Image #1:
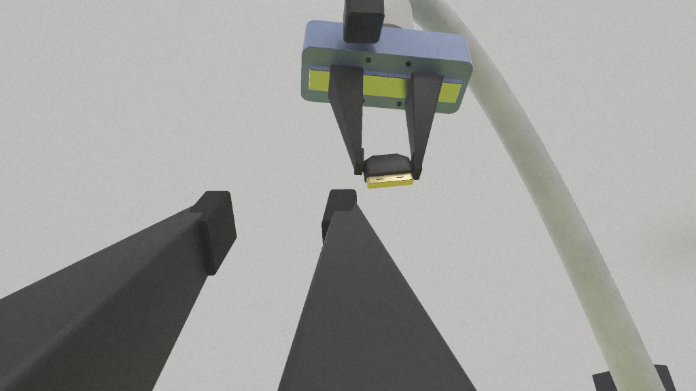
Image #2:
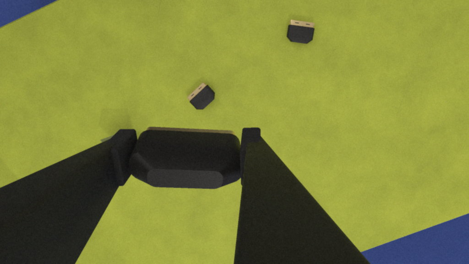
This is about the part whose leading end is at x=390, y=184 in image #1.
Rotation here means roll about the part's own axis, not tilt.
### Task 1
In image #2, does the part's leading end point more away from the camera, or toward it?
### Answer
Away
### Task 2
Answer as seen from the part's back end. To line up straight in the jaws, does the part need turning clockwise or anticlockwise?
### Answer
Anticlockwise
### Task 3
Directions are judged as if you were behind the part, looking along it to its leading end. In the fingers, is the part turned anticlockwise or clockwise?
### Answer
Clockwise
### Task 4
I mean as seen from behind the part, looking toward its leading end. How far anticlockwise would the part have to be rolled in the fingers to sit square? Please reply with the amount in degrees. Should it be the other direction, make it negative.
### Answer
+7.3
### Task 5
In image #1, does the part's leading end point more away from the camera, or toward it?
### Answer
Toward
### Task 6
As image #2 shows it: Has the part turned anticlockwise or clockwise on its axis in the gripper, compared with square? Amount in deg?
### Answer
7.3 deg clockwise
